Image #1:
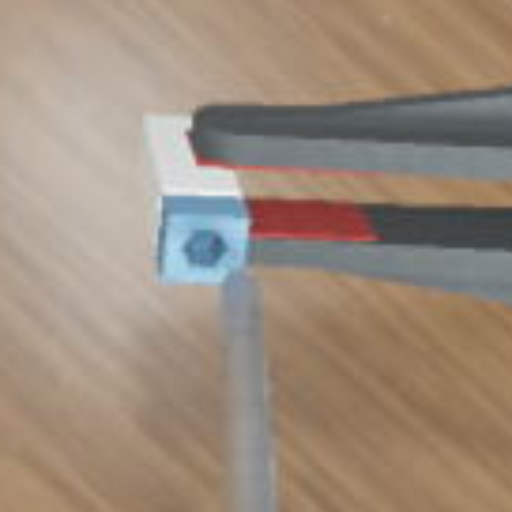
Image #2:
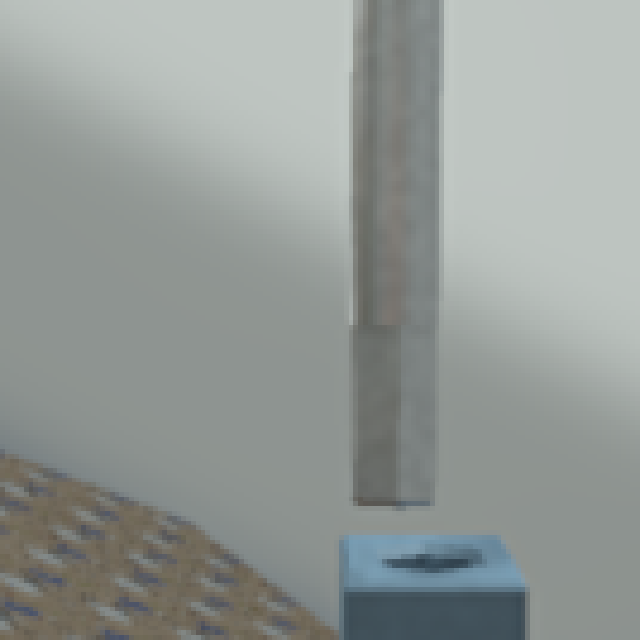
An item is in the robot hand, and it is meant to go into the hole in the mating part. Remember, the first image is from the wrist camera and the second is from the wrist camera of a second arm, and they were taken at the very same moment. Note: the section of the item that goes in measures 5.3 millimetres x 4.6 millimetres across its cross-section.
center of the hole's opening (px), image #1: (205, 251)
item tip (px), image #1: (240, 283)
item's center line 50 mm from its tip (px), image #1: (250, 501)
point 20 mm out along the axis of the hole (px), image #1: (226, 324)
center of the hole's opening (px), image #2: (428, 556)
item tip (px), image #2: (390, 504)
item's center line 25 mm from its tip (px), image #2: (397, 68)
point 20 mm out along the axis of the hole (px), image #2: (427, 218)
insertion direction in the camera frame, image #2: [0.00, 1.00, -0.01]
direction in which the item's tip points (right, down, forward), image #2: [-0.02, 0.99, -0.15]
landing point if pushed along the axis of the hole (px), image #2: (391, 576)
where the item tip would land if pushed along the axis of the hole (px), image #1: (236, 269)

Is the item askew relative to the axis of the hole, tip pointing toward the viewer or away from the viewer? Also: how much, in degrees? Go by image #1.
away, 4.3°

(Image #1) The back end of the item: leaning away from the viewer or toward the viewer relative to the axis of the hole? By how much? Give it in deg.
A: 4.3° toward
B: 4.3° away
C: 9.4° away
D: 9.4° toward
A

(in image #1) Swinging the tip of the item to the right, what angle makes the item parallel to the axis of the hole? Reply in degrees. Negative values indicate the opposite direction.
-6.8

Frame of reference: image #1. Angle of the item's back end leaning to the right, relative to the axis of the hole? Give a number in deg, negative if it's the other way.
-6.8

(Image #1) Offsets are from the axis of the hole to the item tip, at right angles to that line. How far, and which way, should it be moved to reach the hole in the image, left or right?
3.3 mm left

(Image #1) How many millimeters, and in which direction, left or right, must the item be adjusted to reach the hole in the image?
3.3 mm, left

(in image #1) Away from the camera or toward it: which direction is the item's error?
Away from the camera.

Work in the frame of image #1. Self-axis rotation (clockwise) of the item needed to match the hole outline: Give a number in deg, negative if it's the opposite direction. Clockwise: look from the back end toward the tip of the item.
5.7

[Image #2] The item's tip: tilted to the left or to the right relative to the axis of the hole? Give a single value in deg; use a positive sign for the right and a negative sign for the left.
-0.9
